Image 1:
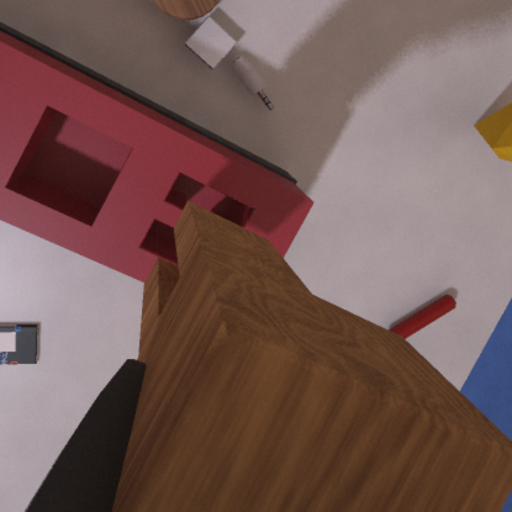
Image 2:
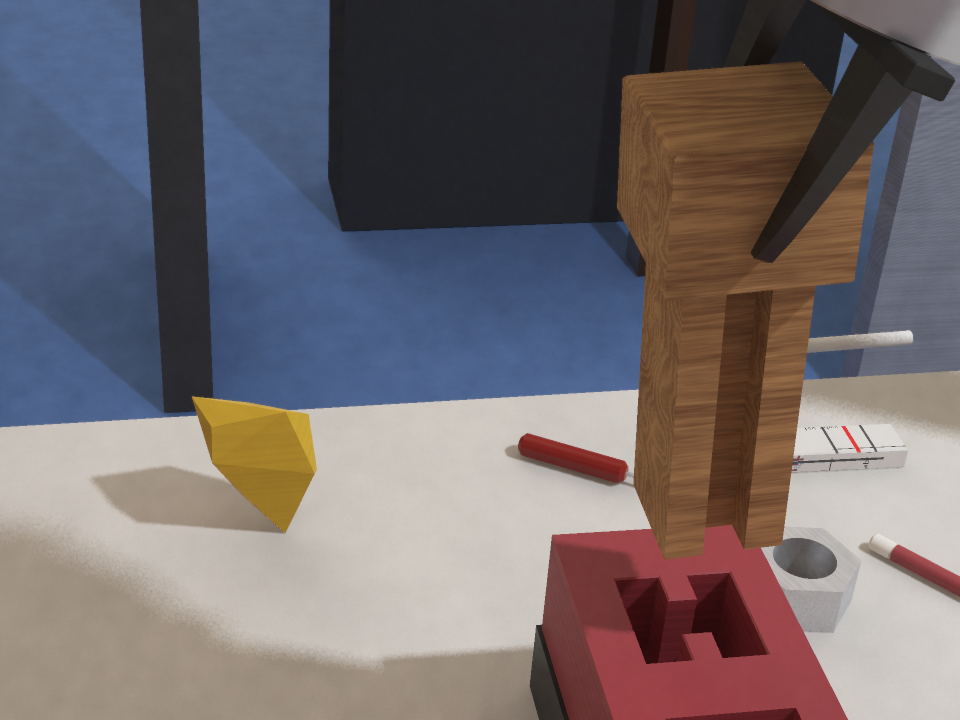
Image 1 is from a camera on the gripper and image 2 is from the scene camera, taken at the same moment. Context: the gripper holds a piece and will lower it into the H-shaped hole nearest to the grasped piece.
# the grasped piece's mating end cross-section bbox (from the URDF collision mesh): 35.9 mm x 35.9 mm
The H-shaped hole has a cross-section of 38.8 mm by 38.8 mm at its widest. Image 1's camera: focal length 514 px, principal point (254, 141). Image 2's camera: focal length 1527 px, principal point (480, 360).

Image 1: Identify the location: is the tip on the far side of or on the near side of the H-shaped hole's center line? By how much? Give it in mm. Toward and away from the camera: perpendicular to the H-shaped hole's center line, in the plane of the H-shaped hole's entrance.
1.4 mm to the far side
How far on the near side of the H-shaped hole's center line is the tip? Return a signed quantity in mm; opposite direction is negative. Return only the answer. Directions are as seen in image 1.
-1.4
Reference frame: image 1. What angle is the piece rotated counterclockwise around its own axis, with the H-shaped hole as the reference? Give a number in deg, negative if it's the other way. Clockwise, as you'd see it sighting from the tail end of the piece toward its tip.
0
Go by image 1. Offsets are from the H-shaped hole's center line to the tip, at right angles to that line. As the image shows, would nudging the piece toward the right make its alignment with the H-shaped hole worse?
Yes
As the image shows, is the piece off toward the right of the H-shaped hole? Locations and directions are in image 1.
Yes
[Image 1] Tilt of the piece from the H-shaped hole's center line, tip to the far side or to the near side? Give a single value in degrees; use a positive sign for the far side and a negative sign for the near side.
4
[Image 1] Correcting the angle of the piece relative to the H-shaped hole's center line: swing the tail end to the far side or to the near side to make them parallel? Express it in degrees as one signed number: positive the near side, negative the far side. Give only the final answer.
-4
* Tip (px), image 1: (207, 261)
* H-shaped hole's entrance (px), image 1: (197, 227)
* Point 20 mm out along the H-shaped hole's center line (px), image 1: (200, 242)
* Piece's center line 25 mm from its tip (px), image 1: (214, 283)
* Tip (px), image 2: (705, 513)
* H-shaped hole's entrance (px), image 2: (689, 615)
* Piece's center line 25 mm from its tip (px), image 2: (711, 448)
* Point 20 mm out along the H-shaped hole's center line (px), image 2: (698, 566)
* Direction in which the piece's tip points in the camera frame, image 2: [0.01, 0.83, 0.56]
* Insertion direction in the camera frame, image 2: [-0.06, 0.85, 0.53]
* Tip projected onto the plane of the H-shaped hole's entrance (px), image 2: (688, 610)
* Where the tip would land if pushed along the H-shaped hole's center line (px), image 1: (201, 230)
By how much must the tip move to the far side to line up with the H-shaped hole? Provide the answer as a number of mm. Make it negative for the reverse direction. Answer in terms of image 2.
-2.0
